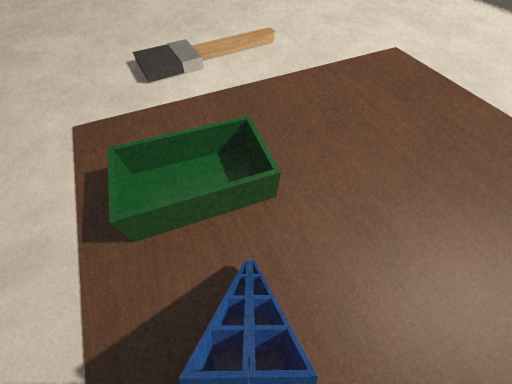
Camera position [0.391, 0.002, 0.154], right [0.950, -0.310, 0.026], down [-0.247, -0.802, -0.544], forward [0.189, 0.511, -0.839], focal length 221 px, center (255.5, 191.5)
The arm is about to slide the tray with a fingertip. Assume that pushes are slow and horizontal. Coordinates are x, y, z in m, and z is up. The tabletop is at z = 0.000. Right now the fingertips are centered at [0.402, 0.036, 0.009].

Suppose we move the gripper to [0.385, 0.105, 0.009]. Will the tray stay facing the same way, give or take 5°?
Yes
